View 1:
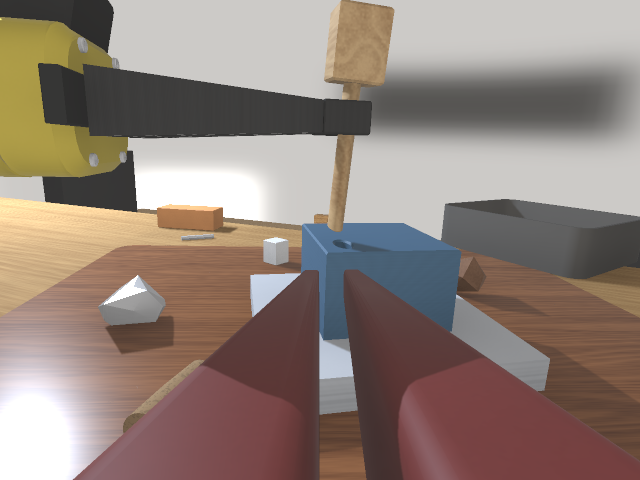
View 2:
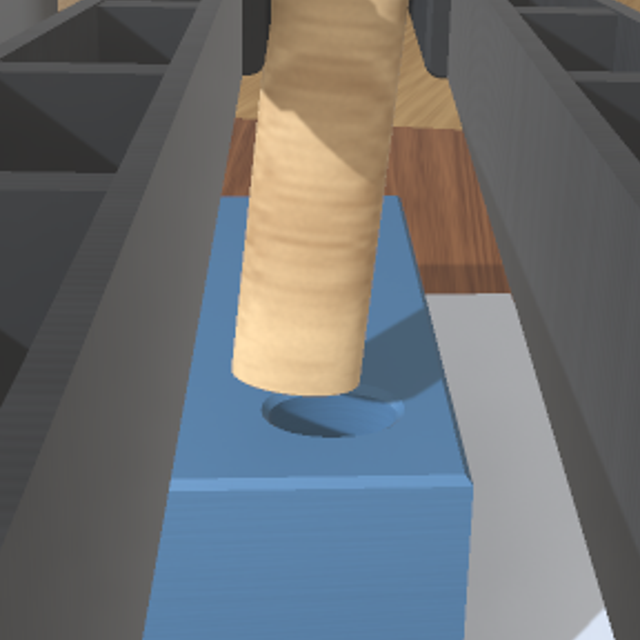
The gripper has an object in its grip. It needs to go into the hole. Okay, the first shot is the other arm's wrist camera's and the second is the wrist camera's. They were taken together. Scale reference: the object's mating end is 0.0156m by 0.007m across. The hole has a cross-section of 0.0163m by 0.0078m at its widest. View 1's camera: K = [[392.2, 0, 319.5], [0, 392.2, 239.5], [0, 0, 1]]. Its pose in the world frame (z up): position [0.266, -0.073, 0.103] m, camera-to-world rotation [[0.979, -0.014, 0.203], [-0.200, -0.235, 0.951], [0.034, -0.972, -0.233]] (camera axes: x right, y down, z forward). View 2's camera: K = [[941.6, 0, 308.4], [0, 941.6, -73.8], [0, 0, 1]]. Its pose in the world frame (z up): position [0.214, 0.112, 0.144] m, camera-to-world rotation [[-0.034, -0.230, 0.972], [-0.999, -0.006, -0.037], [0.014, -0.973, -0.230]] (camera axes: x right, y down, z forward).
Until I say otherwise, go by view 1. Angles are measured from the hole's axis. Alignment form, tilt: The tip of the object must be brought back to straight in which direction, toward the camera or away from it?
The tip must be brought back 5° toward the camera.
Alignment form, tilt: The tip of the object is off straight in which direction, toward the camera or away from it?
The tip is off straight by 5° away from the camera.
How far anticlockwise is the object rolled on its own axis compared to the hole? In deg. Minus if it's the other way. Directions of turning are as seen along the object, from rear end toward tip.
-2
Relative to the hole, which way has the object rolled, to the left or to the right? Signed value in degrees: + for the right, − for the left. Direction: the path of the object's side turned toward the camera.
-2
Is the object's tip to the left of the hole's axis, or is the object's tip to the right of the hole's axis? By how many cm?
left, 0.4 cm
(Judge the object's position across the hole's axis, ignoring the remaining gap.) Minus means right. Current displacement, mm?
4 mm
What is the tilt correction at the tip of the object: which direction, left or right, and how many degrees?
Right, 4°
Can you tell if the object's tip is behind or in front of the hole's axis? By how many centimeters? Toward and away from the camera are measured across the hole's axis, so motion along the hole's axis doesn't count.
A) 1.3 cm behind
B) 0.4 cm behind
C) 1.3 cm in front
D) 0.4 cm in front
B
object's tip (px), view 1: (334, 227)
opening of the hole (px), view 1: (343, 244)
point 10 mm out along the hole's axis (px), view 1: (344, 223)
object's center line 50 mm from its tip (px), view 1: (347, 121)
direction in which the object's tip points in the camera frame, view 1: [-0.10, 0.94, 0.31]
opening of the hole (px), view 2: (333, 408)
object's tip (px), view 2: (295, 378)
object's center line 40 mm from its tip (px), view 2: (332, 63)
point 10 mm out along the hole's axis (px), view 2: (334, 339)
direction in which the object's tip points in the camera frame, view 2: [-0.11, 0.98, 0.17]
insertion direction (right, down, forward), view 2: [-0.01, 0.97, 0.23]
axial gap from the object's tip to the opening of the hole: 0.7 cm
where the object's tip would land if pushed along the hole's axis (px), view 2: (294, 428)
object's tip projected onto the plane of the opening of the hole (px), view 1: (334, 241)
